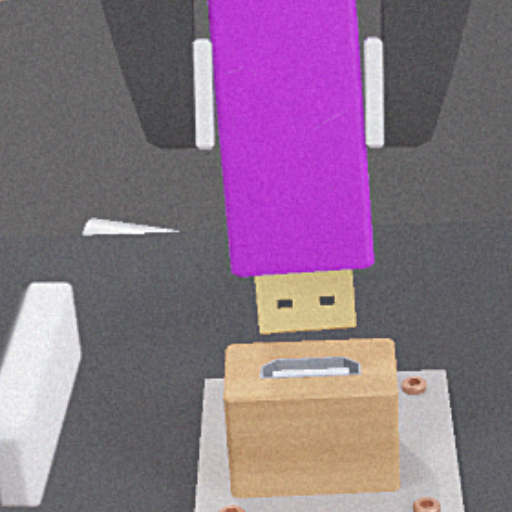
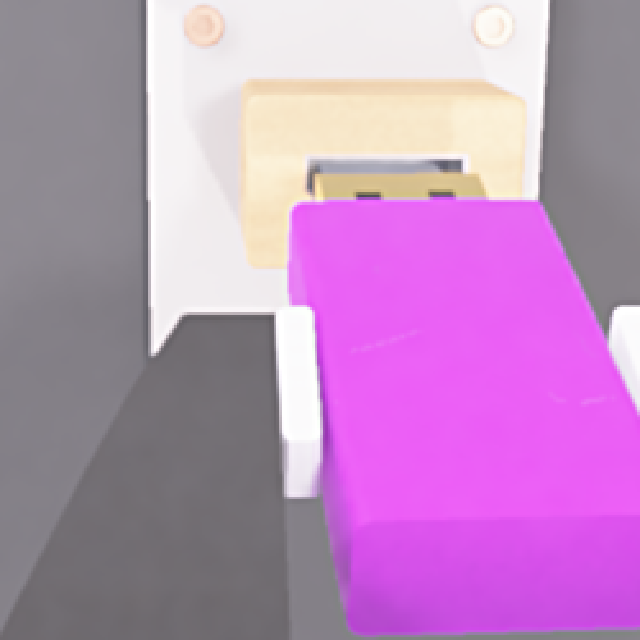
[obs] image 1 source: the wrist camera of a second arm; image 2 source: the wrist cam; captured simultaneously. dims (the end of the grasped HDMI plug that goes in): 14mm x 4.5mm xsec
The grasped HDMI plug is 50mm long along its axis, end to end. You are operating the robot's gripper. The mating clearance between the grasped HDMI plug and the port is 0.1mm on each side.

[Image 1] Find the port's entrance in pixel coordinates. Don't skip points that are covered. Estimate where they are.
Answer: (310, 367)
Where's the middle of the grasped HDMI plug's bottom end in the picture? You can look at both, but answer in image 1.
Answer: (308, 327)
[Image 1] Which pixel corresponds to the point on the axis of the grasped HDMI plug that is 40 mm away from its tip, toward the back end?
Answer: (286, 51)
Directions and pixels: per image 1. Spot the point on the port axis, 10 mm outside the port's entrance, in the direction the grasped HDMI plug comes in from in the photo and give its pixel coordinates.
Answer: (307, 309)
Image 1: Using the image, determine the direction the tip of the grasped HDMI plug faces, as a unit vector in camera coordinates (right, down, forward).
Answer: [0.06, 0.97, 0.25]
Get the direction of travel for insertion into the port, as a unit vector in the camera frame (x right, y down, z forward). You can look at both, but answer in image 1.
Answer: [0.00, 0.84, 0.54]
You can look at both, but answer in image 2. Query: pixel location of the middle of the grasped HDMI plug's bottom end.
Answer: (395, 195)
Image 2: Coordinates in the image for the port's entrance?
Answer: (385, 184)
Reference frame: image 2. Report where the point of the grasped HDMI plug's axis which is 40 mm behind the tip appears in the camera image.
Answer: (485, 477)
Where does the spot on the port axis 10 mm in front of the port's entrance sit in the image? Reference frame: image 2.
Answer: (399, 202)
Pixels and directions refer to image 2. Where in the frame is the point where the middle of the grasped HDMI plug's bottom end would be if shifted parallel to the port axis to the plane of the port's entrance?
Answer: (385, 183)
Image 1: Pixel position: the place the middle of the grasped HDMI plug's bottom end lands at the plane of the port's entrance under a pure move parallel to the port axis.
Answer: (310, 367)
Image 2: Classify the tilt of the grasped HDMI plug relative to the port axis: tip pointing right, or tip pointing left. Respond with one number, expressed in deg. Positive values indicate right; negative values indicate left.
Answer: -1.9
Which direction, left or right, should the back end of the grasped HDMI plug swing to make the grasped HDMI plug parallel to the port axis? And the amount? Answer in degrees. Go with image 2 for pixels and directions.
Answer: left, 1.9°
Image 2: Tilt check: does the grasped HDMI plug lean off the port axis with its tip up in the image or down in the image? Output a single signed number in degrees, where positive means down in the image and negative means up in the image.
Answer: -18.1
